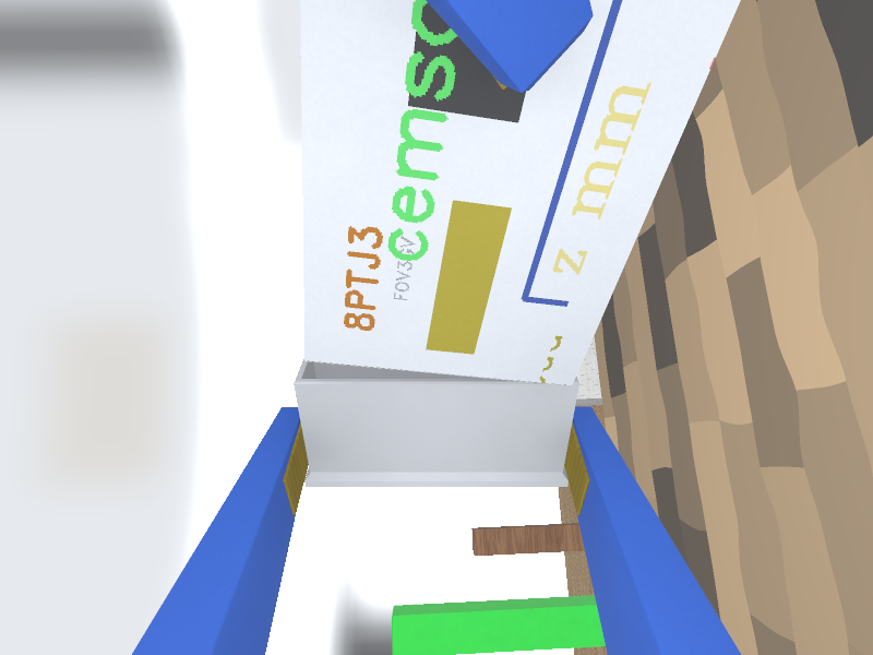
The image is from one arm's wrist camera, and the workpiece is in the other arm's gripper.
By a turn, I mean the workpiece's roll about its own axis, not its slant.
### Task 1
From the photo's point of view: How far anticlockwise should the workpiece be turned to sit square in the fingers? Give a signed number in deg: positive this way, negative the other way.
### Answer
23

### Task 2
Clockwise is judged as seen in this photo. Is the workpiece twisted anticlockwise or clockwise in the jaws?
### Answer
Clockwise

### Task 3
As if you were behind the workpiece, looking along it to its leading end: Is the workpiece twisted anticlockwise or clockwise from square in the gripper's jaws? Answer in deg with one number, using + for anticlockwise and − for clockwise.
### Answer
-23
